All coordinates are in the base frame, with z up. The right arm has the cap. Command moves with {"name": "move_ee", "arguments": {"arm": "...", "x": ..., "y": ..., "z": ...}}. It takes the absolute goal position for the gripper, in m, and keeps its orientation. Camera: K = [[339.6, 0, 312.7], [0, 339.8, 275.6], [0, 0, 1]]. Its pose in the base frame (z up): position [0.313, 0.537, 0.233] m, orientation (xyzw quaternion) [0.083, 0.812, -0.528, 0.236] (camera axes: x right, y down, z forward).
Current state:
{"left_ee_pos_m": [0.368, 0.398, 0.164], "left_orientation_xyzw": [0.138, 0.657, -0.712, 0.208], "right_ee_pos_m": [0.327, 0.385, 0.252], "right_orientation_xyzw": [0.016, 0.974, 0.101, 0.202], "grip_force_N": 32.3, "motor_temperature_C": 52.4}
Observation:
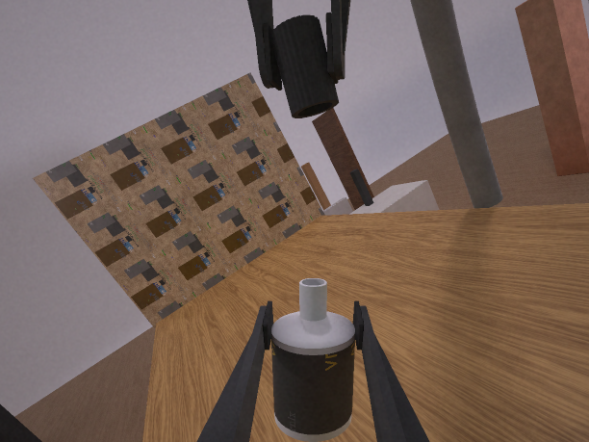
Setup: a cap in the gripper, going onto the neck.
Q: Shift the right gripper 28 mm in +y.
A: {"name": "move_ee", "arguments": {"arm": "right", "x": 0.327, "y": 0.413, "z": 0.252}}
